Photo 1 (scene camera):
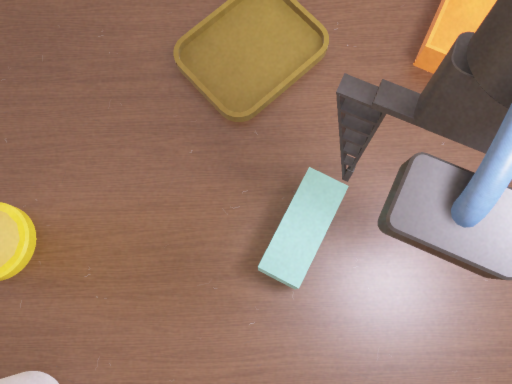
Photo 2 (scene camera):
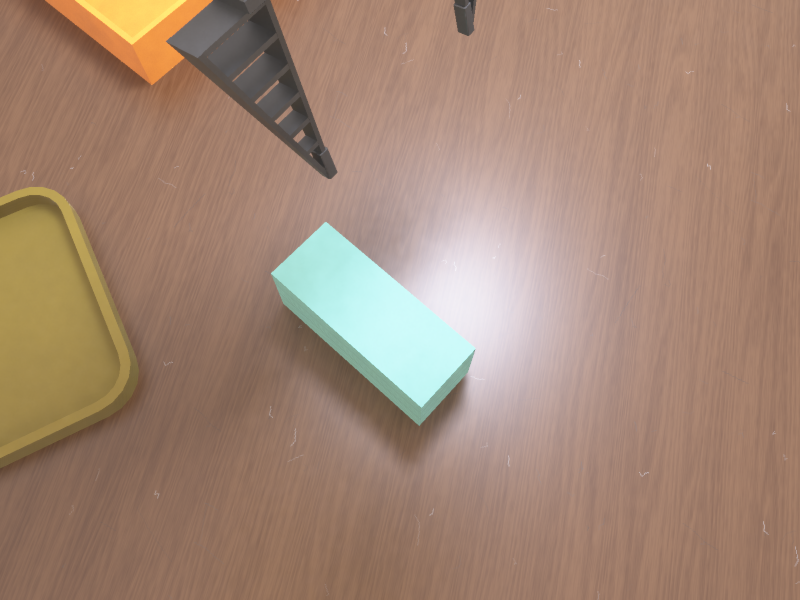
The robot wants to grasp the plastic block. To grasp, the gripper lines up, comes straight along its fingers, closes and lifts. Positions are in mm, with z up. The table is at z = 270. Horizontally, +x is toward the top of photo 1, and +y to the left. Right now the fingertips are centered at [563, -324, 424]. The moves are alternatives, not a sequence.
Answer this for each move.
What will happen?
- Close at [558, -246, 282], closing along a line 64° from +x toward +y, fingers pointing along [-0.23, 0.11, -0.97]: It's held firmly, and lifts cleanly.
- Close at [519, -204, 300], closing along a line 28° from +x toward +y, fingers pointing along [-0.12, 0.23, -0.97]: It slips out as the fingers close.
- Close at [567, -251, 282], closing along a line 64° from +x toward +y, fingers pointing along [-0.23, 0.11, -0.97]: It's held firmly, and lifts cleanly.
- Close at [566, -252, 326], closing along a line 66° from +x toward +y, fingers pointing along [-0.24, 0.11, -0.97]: The fingers miss it, and close on air.
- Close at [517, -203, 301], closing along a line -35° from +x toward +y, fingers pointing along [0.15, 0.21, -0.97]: A finger hits the plastic block on the way in.
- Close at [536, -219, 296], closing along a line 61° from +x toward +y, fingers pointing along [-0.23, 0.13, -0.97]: It's held firmly, and lifts cleanly.
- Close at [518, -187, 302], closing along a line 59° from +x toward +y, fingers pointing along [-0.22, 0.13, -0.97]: A finger hits the plastic block on the way in.
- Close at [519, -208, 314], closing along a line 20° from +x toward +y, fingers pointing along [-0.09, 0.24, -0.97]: It slips out as the fingers close.
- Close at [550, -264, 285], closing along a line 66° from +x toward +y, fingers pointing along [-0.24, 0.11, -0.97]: It's held firmly, and lifts cleanly.
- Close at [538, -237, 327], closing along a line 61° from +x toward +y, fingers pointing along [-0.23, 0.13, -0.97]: The fingers miss it, and close on air.
